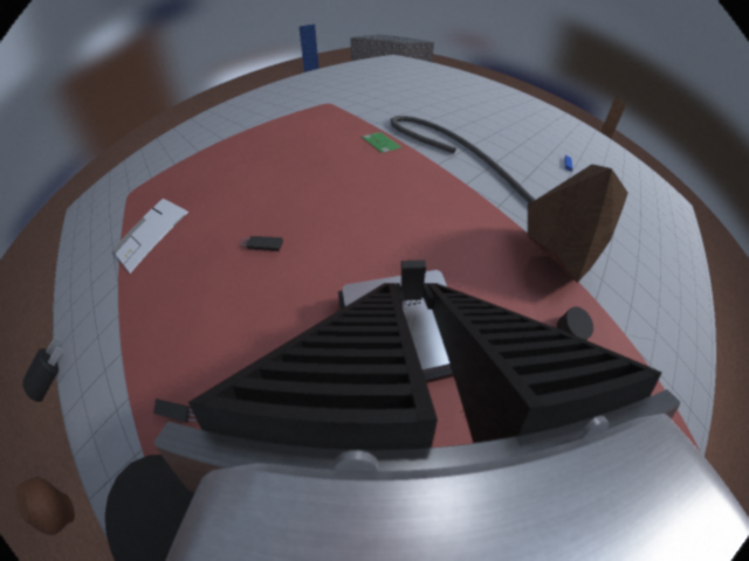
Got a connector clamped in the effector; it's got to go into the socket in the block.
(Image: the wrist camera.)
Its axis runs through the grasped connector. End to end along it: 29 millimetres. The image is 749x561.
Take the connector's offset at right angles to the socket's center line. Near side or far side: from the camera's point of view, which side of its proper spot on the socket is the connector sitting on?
Near side

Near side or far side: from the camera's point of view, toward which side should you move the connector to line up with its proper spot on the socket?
Far side

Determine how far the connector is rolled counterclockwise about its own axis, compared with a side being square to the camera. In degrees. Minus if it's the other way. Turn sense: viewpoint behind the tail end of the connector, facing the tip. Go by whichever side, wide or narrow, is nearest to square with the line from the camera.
8

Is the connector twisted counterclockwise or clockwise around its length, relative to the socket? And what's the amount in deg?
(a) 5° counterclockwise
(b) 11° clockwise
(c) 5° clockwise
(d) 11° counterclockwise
b

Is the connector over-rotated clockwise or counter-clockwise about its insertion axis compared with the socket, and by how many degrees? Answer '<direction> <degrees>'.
clockwise 11

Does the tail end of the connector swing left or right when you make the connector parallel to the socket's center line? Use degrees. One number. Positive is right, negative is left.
4
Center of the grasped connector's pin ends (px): [410, 304]
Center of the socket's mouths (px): [414, 303]
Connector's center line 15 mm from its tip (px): [412, 285]
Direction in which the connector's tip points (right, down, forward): [0.07, 0.53, 0.85]
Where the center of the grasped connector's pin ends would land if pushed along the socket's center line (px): [409, 307]
